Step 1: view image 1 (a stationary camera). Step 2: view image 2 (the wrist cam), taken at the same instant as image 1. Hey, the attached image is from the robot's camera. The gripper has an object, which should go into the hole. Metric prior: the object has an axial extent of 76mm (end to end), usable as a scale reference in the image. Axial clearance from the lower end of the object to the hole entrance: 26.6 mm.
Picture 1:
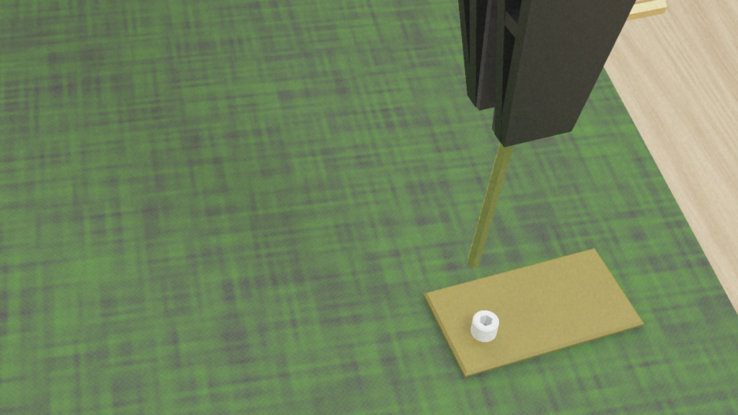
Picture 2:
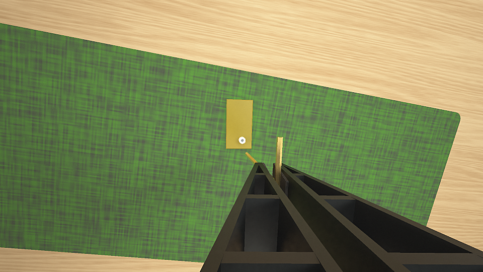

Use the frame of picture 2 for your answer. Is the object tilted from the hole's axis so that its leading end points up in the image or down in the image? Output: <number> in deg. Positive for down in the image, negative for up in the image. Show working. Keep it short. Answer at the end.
Leading end at [246, 153]
20 mm back along its center line: [252, 159]
If it were straight, that would be at [250, 159]
The difference has a component of 0.1 px up in the image
At about 1.2 px/mm, that's 0.1 / 1.2 = 0.1 mm
Its back end leans asin(0.1 / 20) = 0° that way
Answer: 0

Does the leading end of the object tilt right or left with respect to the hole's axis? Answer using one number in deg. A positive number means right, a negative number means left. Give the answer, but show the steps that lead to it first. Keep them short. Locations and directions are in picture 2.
Leading end at [246, 153]
20 mm back along its center line: [252, 159]
If it were straight, that would be at [250, 159]
The difference has a component of 2.0 px right
At about 1.22 px/mm, that's 2.0 / 1.22 = 1.6 mm
Its back end leans asin(1.6 / 20) = 5° that way, so its leading end points left
Answer: -5

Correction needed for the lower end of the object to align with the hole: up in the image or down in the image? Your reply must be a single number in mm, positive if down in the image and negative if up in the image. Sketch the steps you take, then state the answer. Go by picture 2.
Leading end at [246, 153], hole at [242, 140]
Gap along the axis ≈ 26.6 mm
Pushed straight in, it lands at [243, 147]
Its miss has a component of 7.2 px down in the image
Scale that way ≈ 0.95 px/mm
Offset = 7.2 / 0.95 = 7.6 mm
Answer: -7.6

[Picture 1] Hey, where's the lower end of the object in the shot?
[473, 263]

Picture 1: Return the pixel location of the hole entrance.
[486, 320]

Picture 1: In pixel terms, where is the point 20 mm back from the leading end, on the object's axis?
[487, 211]

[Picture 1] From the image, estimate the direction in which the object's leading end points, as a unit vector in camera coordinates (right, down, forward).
[-0.09, 0.61, 0.78]

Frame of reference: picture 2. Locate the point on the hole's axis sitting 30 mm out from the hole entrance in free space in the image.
[246, 146]

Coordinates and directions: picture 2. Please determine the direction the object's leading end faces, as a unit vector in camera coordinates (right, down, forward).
[-0.18, -0.14, 0.97]

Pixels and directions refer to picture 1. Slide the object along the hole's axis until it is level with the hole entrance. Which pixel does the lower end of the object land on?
[460, 330]
